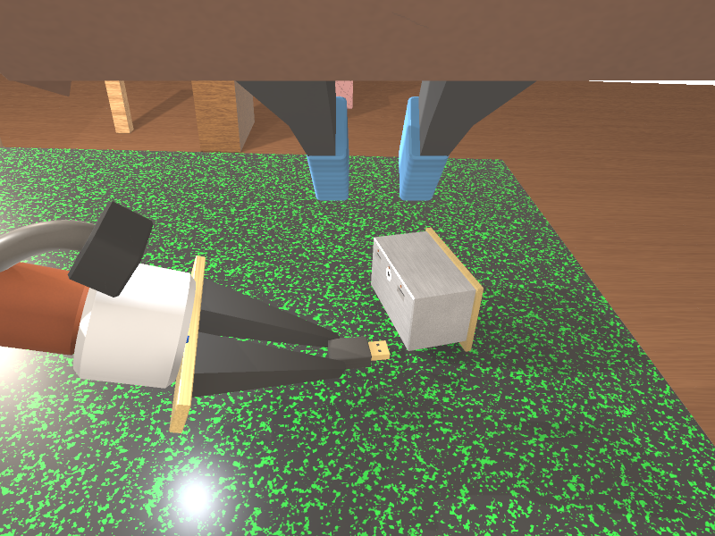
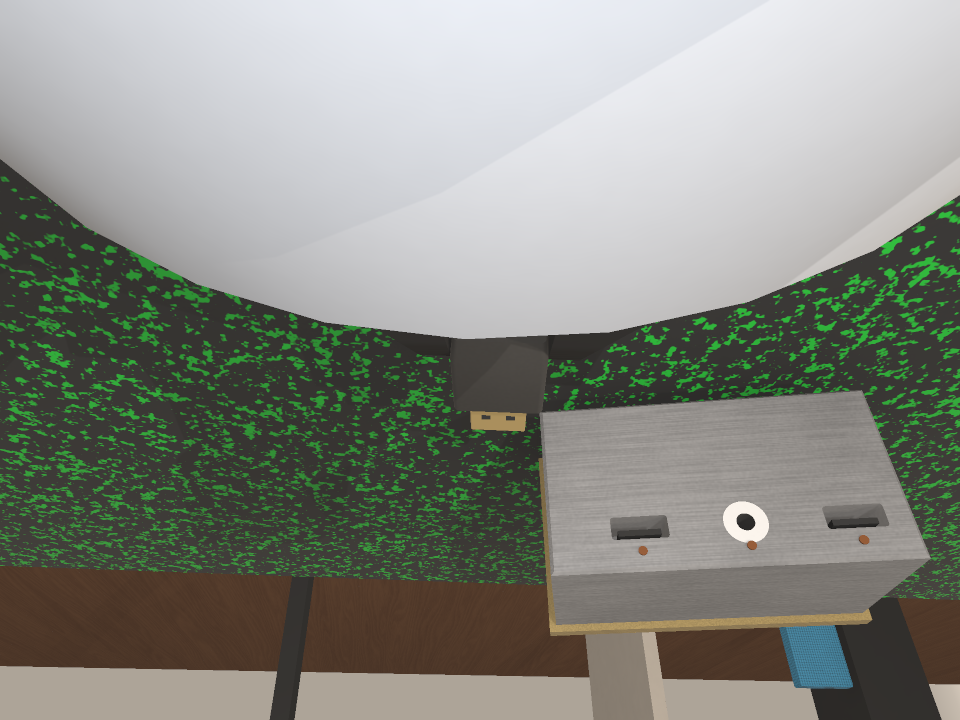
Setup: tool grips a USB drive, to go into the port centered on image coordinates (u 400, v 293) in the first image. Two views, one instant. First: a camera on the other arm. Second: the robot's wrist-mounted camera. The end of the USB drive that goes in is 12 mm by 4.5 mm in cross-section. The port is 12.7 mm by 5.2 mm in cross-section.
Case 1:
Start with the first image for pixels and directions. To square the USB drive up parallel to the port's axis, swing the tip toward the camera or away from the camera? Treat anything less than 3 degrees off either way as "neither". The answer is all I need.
away

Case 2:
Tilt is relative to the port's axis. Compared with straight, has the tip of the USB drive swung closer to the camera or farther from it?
closer

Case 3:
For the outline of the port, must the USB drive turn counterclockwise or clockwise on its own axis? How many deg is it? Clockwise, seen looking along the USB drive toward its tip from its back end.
counterclockwise, 3.6 degrees

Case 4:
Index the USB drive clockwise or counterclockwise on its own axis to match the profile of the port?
counterclockwise

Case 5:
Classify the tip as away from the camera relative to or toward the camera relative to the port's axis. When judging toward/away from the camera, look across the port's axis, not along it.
toward

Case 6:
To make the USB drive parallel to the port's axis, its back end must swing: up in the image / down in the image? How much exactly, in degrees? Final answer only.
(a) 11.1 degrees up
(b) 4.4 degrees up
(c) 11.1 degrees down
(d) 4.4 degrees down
d

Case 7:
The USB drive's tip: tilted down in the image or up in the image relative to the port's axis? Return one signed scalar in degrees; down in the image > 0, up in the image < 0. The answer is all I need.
4.4
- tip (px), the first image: [387, 349]
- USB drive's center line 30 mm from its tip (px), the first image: [339, 354]
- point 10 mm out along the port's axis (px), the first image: [386, 295]
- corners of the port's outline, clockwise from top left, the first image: [397, 284], [404, 295], [403, 302], [396, 291]
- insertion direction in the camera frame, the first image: [0.96, -0.12, 0.26]
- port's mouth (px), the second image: [639, 527]
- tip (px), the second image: [498, 422]
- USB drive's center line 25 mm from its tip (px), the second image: [499, 357]
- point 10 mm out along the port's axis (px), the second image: [642, 509]
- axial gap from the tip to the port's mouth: 18 mm
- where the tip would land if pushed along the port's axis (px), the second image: [505, 459]
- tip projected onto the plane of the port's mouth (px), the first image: [414, 344]

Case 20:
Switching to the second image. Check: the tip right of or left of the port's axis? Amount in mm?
left, 31 mm

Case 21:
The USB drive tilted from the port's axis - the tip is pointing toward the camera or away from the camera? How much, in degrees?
away, 0.1 degrees
